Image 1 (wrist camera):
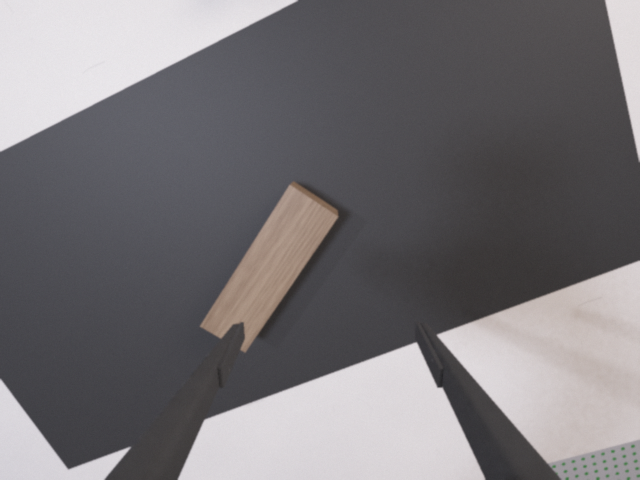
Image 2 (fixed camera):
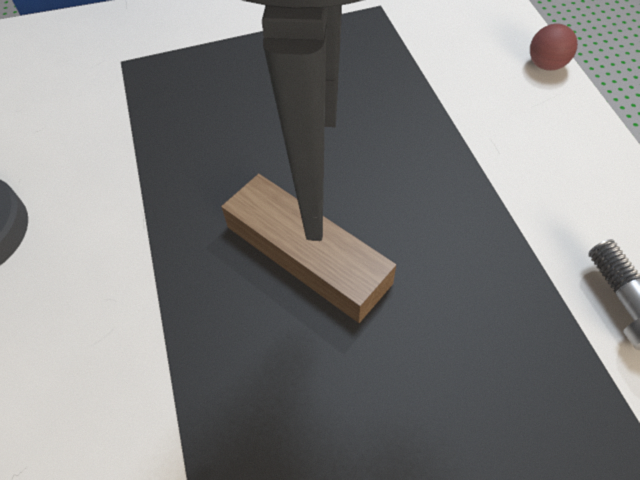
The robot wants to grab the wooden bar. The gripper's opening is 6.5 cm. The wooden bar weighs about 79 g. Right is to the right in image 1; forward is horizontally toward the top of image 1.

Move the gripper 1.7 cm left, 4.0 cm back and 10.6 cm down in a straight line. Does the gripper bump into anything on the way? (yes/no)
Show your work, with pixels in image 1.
Path of the gripper's tip: [329, 330] to [304, 306]
Height above the table: 14.3 cm to 3.7 cm
Nothing is in the way.
Answer: no
